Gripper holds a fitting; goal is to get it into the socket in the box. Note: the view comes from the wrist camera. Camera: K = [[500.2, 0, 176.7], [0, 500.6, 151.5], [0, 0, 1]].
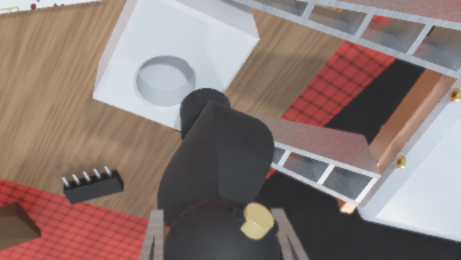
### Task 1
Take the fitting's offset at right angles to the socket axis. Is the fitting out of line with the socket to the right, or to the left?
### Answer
right

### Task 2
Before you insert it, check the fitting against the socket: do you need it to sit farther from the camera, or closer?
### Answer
Closer
